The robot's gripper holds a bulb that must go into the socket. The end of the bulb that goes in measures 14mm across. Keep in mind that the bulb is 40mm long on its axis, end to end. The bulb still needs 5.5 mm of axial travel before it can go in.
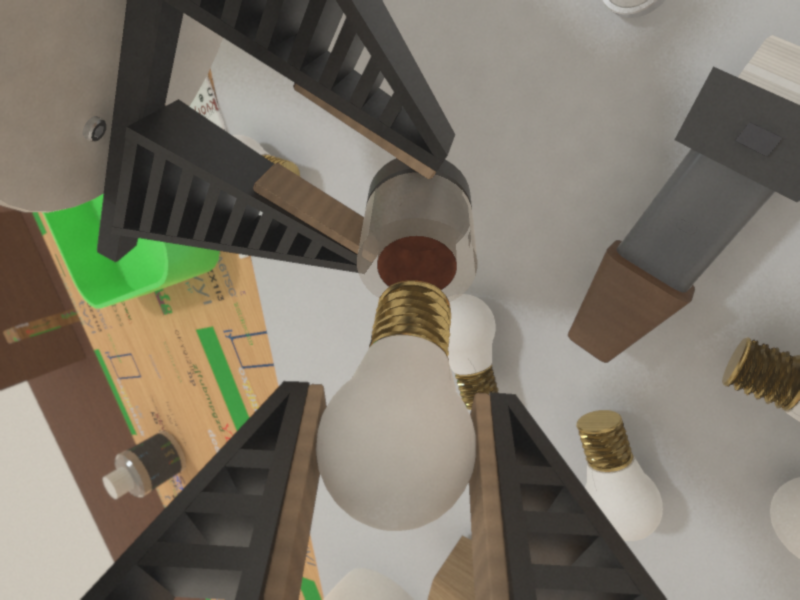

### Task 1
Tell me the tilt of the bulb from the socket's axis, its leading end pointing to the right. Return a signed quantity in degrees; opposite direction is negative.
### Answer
4

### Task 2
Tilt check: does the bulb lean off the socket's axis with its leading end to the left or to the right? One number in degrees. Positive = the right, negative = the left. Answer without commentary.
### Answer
4

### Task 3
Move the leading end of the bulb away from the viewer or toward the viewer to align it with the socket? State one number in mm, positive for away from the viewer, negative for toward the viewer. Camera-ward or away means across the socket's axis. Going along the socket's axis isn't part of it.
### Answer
-4.8

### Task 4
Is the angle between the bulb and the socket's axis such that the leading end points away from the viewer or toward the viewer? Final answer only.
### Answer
Away

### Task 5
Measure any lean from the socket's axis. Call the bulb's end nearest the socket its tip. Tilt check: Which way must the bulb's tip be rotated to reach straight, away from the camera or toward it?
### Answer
The tip must be rotated 3° toward the camera.
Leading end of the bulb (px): [414, 306]
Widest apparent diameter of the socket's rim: 80 px
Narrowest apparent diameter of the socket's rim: 60 px
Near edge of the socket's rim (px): [417, 235]
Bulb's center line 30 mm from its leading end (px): [395, 452]
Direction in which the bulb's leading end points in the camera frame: [0.11, -0.68, 0.73]
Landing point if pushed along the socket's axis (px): [415, 286]
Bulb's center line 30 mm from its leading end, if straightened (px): [409, 457]
